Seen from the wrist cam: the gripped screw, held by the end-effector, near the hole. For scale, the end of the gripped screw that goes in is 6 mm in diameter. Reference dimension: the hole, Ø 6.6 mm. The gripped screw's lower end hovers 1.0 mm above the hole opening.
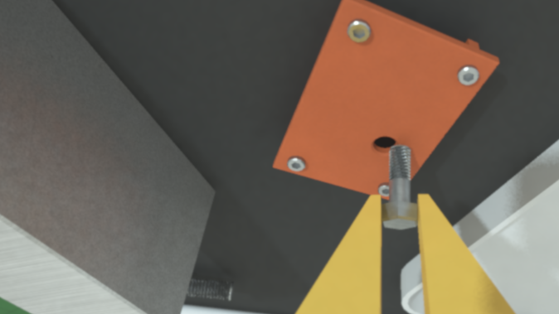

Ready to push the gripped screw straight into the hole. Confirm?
Not yet. Tilt the gripped screw's rear end 17.9° closer to the camera, pivoting on its tip. Move the gripped screw 0.41 cm left. Then push it straight in.
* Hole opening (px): x=385, y=146
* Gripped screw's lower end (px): x=400, y=148
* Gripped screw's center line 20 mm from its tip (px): x=399, y=217
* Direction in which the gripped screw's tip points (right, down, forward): [0.00, -0.93, 0.38]
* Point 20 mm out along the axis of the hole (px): x=385, y=202
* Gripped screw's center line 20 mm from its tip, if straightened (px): x=402, y=206
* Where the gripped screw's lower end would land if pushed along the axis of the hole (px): x=399, y=146
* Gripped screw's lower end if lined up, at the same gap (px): x=385, y=148
